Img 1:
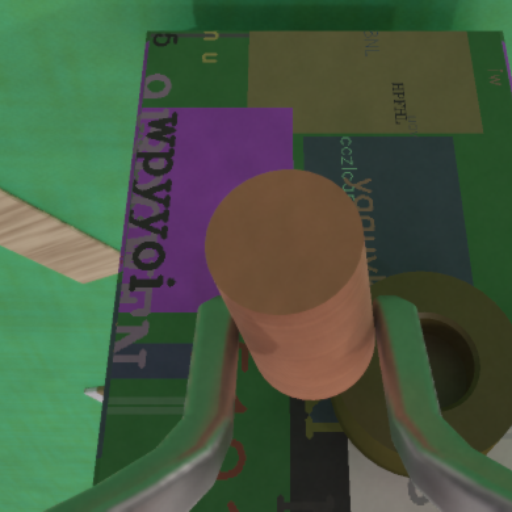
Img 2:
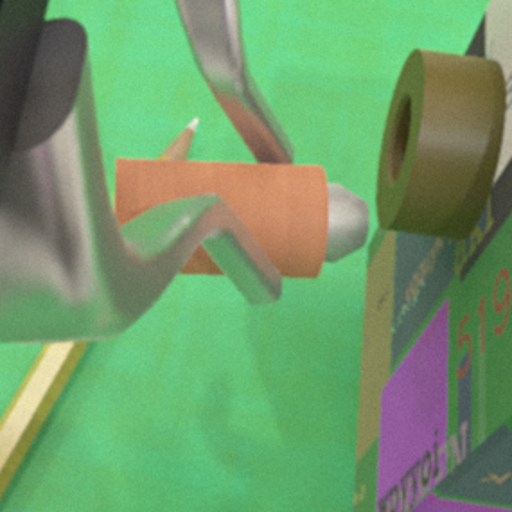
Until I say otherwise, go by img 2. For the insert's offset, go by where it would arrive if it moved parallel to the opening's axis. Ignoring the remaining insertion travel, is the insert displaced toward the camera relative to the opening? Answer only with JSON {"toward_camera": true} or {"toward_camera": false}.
{"toward_camera": true}
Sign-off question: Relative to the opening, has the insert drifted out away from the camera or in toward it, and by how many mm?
In toward the camera, 8.7 mm
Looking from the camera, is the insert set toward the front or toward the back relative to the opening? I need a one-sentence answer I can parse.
It is set toward the front.
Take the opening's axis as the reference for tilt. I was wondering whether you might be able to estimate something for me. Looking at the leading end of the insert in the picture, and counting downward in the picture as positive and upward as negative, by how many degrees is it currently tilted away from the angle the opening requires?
-6°
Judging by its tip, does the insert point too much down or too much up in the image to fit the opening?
up
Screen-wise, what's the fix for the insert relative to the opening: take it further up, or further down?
Take it further up on the screen.
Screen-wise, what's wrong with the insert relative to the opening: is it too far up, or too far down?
It's too far down on the screen.
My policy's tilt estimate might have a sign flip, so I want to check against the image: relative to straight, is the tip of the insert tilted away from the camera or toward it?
The tip is tilted away from the camera.
